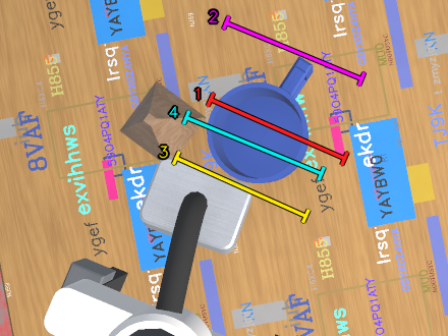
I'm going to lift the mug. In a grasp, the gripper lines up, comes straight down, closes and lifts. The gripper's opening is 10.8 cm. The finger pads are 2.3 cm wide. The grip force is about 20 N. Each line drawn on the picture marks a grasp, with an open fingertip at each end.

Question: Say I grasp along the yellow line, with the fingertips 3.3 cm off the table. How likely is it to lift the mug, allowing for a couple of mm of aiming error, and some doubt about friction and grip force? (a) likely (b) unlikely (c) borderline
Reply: b
